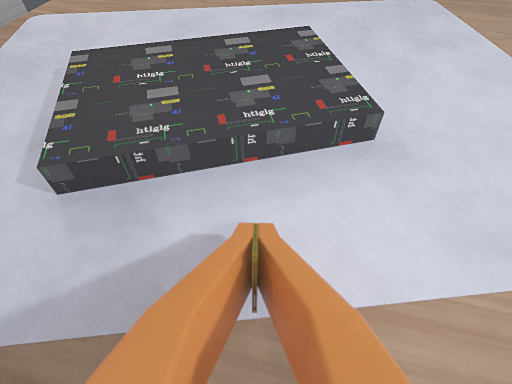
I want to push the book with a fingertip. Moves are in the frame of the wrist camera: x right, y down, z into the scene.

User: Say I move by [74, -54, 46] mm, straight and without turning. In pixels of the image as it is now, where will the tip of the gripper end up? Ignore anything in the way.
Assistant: [374, 146]

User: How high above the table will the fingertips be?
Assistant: 15 mm

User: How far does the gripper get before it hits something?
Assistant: All the way

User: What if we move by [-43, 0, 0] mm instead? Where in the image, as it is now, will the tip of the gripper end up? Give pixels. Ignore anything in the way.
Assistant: [166, 246]

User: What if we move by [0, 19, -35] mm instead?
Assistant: [255, 316]

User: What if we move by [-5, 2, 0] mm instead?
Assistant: [244, 249]

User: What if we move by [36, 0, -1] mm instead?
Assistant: [332, 246]

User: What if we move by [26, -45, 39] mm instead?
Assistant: [299, 160]
